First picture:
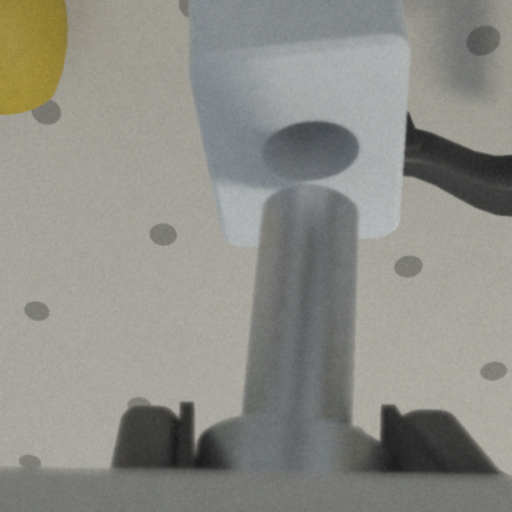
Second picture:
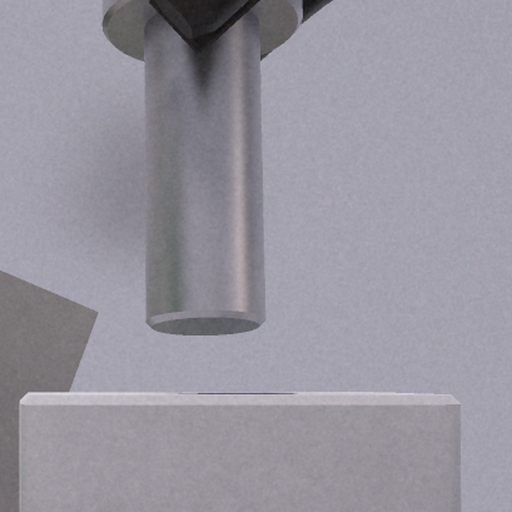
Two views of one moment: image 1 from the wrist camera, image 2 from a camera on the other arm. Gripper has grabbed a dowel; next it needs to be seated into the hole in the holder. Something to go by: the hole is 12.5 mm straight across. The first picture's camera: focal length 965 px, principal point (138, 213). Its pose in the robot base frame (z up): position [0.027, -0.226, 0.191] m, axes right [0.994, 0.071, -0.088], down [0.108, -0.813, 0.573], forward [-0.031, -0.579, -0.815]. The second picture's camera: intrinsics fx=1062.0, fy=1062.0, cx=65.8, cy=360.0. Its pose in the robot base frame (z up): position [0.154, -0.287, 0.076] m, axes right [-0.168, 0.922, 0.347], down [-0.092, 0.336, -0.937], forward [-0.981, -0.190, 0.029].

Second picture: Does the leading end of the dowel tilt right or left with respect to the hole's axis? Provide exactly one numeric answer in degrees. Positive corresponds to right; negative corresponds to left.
1

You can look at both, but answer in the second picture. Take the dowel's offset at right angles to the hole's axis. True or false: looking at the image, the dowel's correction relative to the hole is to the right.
True

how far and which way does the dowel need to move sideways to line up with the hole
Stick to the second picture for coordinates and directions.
3 mm right

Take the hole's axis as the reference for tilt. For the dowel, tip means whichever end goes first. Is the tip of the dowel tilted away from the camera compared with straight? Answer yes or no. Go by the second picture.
no
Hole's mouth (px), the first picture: (310, 152)
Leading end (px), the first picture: (310, 210)
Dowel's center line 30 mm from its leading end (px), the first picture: (295, 430)
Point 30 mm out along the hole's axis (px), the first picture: (328, 362)
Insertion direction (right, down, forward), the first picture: [0.03, -0.82, 0.57]
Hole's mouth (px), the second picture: (239, 393)
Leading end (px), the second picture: (205, 326)
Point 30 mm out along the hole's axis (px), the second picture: (238, 101)
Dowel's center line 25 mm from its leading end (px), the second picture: (202, 94)
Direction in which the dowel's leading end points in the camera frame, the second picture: [0.00, 0.99, -0.14]
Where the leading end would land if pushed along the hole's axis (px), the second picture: (205, 393)
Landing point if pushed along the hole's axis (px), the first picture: (306, 168)

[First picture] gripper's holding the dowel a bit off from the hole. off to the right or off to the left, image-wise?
to the left

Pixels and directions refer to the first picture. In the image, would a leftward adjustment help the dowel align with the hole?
No
